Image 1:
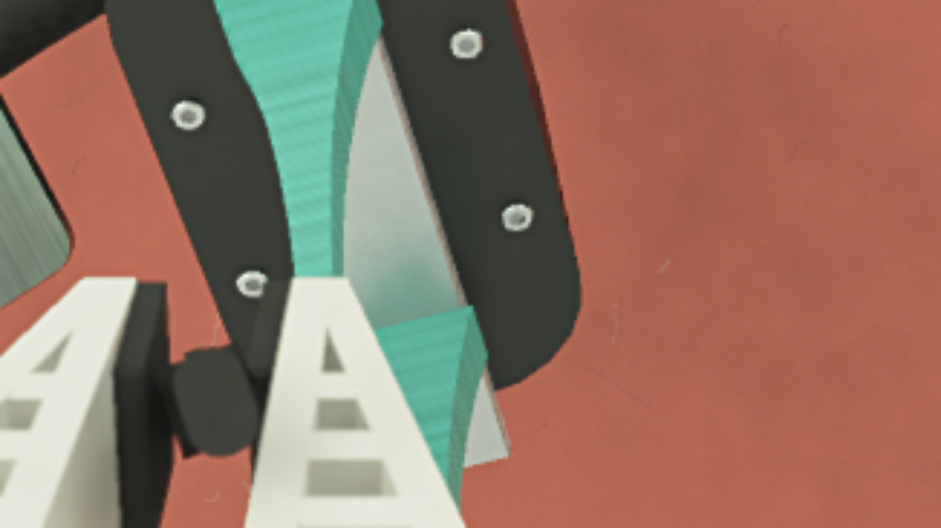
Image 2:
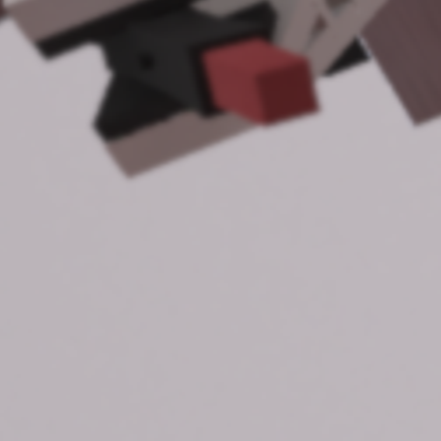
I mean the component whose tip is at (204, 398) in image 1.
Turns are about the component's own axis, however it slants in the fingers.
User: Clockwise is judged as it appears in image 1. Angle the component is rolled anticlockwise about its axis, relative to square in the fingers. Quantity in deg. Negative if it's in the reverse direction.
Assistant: 19
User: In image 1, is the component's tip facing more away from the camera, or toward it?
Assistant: Away
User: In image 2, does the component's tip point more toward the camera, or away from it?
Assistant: Toward
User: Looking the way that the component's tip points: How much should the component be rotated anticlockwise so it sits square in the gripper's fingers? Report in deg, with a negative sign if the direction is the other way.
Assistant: -19
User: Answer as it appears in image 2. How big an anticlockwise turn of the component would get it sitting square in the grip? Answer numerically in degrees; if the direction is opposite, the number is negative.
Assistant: 19
